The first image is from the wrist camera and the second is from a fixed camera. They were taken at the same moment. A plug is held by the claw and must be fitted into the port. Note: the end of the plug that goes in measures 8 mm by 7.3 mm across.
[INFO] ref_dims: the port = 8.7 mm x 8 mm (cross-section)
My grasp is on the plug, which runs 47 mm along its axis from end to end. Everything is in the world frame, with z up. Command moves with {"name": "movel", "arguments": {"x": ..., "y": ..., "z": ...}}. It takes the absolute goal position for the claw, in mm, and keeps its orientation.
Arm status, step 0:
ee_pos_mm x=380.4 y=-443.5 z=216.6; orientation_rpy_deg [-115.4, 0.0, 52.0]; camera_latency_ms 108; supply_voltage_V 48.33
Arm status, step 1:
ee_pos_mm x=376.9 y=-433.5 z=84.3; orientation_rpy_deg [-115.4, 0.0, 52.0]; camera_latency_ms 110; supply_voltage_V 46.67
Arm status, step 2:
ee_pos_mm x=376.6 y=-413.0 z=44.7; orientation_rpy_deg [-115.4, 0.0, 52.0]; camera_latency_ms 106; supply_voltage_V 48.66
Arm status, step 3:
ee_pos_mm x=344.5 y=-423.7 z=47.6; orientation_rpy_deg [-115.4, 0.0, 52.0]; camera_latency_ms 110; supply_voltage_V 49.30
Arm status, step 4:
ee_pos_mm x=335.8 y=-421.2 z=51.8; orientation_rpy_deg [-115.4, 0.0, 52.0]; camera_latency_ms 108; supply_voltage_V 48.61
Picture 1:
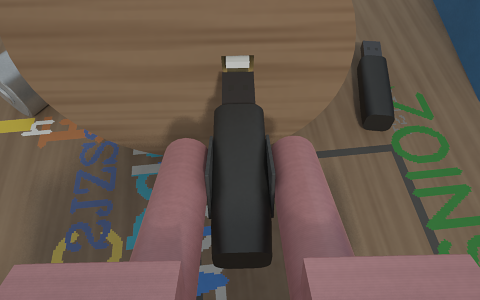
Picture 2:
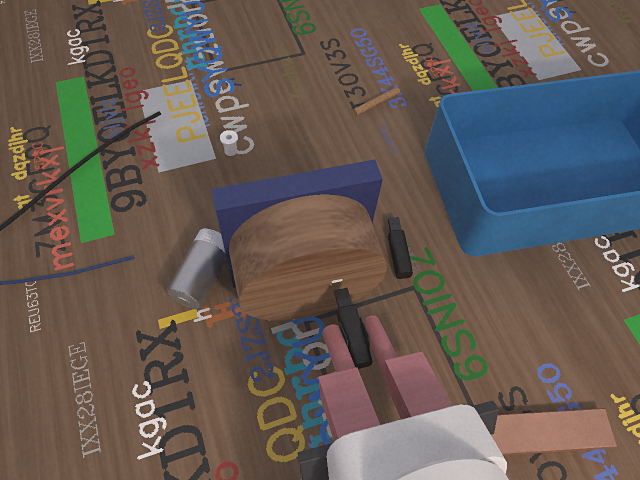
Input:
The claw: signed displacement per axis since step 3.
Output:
x=-8.7 y=2.5 z=4.2
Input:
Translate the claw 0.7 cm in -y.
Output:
{"name": "movel", "arguments": {"x": 335.8, "y": -428.2, "z": 51.8}}
